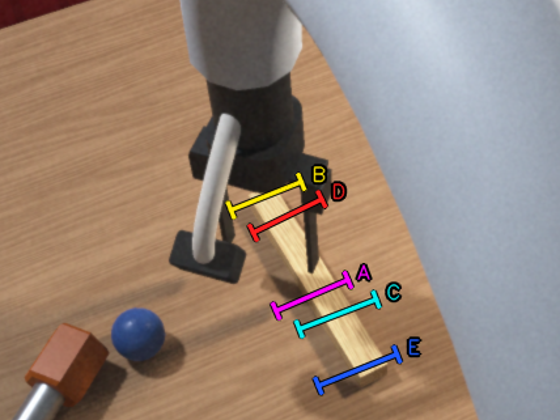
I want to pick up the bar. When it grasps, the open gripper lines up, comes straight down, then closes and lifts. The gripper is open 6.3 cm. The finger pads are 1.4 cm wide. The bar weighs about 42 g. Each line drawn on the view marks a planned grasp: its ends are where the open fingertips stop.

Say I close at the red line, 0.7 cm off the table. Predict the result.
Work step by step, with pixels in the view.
Open fingertips: (253, 232) and (321, 199)
Way in: clear.
The fingers overlap it by 0.9 cm from their tips.
Width at the pads: 2.3 cm
Once gripped, the pads press on it about 5° from head-on.
Weight: about 42 g
Center of mass: (314, 281), 6.6 cm horizontally from the middle of where it's gripped
The pads can hold that.
Answer: It's held firmly, and lifts cleanly.
